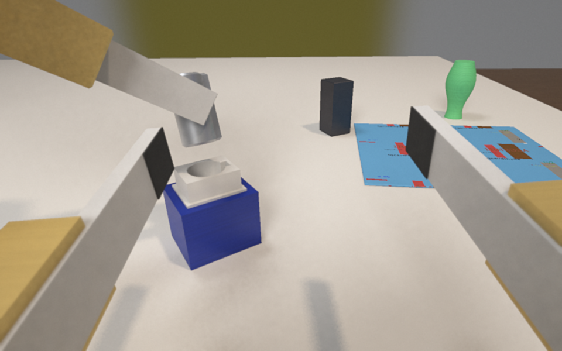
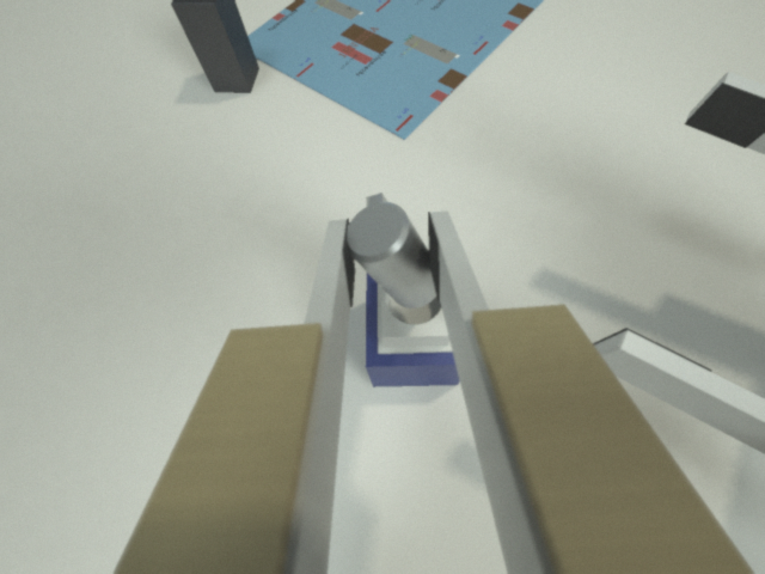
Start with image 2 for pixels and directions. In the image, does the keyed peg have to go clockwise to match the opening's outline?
Yes.
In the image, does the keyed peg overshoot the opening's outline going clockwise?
No.
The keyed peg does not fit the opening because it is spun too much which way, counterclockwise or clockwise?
counterclockwise
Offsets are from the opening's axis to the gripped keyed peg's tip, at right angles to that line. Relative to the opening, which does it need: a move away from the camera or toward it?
away
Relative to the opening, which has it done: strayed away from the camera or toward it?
toward
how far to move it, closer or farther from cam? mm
farther, 1.5 mm
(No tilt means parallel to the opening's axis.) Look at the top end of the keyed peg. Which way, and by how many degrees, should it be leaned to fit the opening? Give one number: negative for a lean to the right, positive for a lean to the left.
-18°
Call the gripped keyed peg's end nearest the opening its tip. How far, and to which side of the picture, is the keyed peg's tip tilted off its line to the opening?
18° to the right
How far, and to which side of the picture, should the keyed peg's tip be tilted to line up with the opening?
18° to the left
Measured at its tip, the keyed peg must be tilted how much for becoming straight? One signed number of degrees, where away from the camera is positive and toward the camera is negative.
-2°
